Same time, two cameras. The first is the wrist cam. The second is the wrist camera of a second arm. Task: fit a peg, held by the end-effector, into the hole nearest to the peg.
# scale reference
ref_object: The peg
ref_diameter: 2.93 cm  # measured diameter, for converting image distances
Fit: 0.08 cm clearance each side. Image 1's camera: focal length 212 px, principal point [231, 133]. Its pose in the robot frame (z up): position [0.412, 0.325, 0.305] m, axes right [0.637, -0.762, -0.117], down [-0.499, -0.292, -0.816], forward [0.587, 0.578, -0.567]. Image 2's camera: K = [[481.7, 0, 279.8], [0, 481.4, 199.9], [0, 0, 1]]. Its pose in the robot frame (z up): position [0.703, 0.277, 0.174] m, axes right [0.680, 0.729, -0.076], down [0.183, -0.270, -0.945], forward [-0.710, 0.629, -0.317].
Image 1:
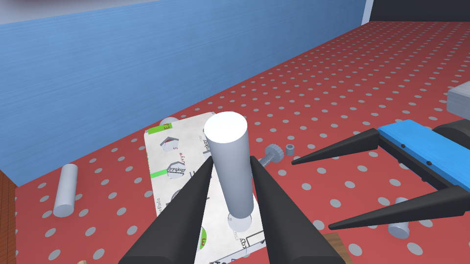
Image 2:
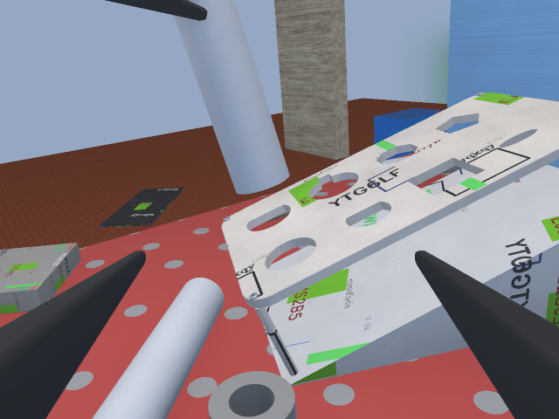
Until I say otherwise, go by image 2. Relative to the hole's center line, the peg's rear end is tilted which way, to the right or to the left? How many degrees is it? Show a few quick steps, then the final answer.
Tip at [262, 183]
50 mm back along its center line: [231, 89]
If it were straight, that would be at [221, 94]
The difference has a component of 11.5 px to the right
At about 2.05 px/mm, that's 11.5 / 2.05 = 5.6 mm
Its rear end leans asin(5.6 / 50) = 6° that way, so its tip points to the left
Answer: right, 6°

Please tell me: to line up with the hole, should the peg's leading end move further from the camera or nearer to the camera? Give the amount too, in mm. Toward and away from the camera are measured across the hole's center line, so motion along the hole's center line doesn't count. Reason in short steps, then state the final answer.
Image 2: tip at [262, 183], hole at [290, 253]
Image 1: tip at [240, 205], hole at [239, 219]
Let g be the gap along the axis, d the offset away from image 2's camera, and s the offset to the right in image 2
s ≈ 2.8 mm
In image 2 it looks 39.1 mm out along the axis: 0.89 g + 0.46 d = 39.1
In image 1 it looks -0.4 mm across the axis (right is positive): -0.9 d - 0.43 s = -0.4
Solving: g = 44.4 mm, d = -0.9 mm
Answer: further, 0.9 mm

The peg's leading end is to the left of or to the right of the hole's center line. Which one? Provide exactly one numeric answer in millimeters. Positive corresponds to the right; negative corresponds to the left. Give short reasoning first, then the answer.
Tip at [262, 183], hole at [290, 253]
Gap along the axis ≈ 44.4 mm
Pushed straight in, it lands at [295, 251]
Its miss has a component of 5.0 px to the right
Scale that way ≈ 1.8 px/mm
Offset = 5.0 / 1.8 = 2.8 mm
Answer: 2.8

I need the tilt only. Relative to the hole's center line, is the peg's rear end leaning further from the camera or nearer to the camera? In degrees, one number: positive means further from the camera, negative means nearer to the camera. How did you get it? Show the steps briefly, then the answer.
If it were straight, the peg would be seen about 72° from end-on
It's seen about 76° from end-on
Its rear end leans 76 - 72 = 4° further from the camera, so its tip points nearer to the camera
Answer: 4
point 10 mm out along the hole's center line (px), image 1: [239, 217]
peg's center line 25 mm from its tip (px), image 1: [238, 195]
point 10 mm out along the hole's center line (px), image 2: [283, 238]
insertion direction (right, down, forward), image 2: [0.39, 0.85, 0.36]
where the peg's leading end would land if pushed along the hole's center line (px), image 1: [239, 217]
